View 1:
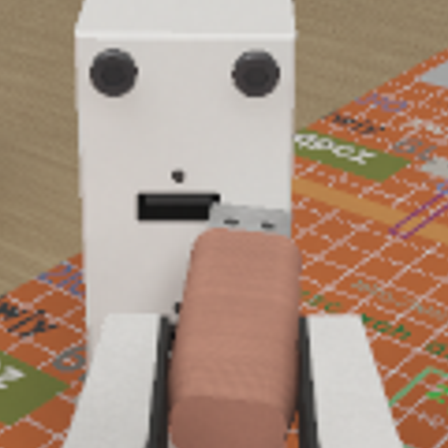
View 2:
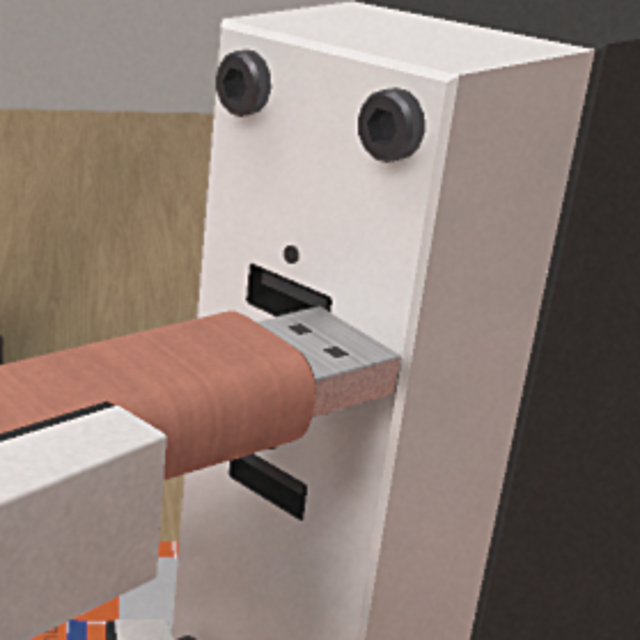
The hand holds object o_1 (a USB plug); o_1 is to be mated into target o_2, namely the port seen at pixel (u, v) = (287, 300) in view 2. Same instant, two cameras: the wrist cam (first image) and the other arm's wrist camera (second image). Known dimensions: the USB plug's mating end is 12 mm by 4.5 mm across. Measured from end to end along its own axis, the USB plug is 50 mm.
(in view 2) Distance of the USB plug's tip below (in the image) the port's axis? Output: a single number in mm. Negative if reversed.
6.9

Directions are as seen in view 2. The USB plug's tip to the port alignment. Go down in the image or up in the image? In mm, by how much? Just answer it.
6.9 mm up

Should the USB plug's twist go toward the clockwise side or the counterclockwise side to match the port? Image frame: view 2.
counterclockwise

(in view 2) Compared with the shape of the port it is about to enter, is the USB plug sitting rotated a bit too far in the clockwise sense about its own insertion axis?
Yes

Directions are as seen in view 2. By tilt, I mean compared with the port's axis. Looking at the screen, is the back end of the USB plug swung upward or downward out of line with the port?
upward

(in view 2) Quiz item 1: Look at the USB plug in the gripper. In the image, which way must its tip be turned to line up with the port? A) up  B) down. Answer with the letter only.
A

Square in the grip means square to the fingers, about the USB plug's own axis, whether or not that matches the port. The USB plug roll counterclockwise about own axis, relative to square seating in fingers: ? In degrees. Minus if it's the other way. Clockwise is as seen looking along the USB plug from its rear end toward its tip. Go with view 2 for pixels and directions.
-5

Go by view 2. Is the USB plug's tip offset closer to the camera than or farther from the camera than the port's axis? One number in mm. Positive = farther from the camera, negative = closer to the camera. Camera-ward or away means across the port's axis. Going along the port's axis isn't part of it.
-8.1

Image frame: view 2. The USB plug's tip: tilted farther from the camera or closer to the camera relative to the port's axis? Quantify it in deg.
3° closer

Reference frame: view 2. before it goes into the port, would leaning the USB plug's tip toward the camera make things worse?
yes
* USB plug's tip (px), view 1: (250,219)
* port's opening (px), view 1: (178,207)
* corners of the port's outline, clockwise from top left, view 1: (136,192), (221,193), (221,222), (137,222)
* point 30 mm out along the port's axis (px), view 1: (169,317)
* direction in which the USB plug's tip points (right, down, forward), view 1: [0.07, -0.39, 0.92]
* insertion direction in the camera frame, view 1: [0.01, -0.40, 0.92]
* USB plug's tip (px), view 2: (356,349)
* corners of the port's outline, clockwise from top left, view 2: (249,261), (333,297), (327,341), (245,302)
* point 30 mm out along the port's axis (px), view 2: (60,364)
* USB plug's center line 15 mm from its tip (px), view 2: (240,380)
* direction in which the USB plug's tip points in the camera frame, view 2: [0.87, -0.22, 0.44]
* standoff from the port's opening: 0.5 mm
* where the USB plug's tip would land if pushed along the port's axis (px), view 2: (359,347)
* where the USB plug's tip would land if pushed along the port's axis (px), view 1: (250,217)
